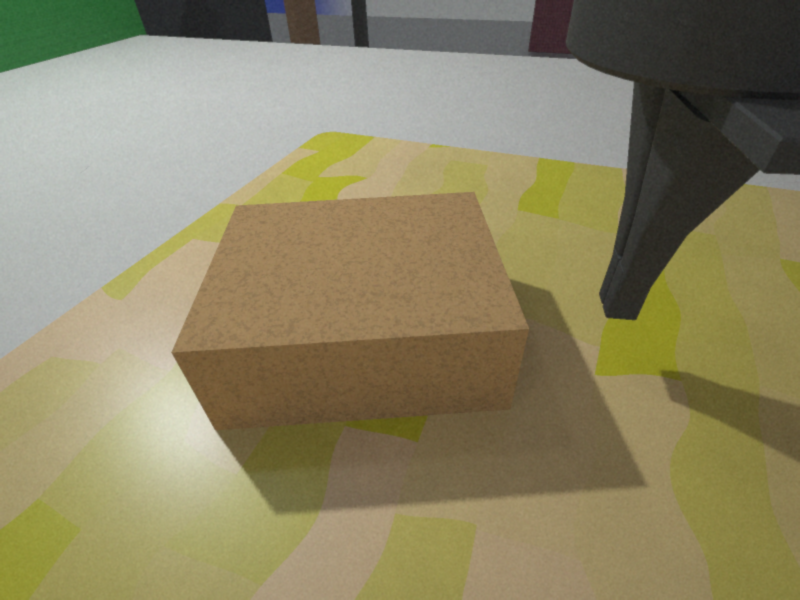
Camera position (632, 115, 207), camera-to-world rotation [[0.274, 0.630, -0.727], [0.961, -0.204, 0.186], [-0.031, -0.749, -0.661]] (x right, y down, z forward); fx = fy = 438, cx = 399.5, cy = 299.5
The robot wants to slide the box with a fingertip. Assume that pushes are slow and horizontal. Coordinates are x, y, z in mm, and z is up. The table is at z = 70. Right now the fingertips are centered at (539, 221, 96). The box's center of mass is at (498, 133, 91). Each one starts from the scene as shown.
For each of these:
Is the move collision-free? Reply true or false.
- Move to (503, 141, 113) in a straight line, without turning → false
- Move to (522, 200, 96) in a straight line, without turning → true
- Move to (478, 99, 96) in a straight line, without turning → false
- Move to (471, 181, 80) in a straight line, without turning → false
